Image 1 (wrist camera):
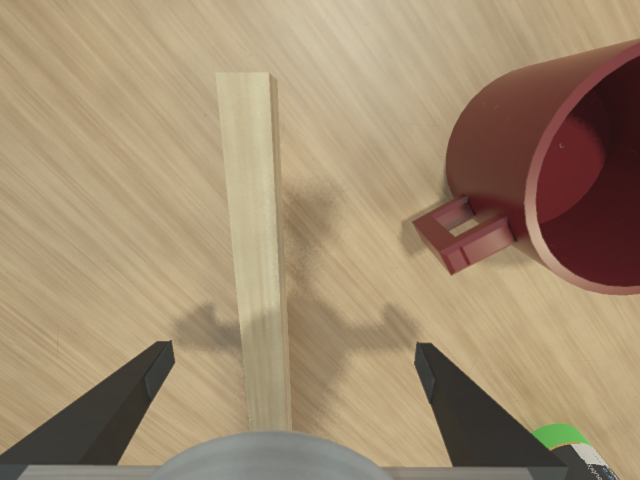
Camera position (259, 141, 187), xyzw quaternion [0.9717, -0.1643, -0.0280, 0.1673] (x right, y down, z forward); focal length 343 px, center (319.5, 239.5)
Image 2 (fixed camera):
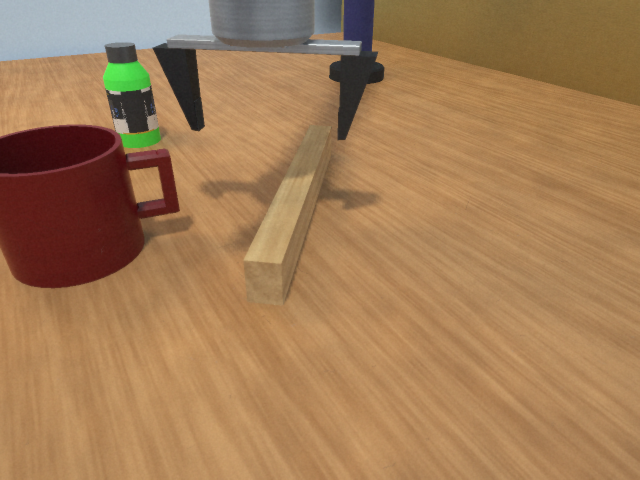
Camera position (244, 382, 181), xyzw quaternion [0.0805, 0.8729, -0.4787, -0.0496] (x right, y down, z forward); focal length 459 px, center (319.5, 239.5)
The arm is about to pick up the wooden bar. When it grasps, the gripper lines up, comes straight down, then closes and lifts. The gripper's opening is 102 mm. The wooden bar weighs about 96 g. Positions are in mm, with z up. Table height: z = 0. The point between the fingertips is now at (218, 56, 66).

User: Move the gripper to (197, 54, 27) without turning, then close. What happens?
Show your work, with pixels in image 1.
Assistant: Open fingertips: (169, 317) and (359, 318)
Their height above the table: 27 mm
Way in: clear.
The fingers overlap it by 4 mm from their tips.
Width at the pads: 21 mm
Once gripped, the pads press on it head-on.
Weight: about 96 g
Center of mass: (264, 307), 1 mm horizontally from the middle of where it's gripped
The pads can hold that.
Answer: It's held firmly, and lifts cleanly.
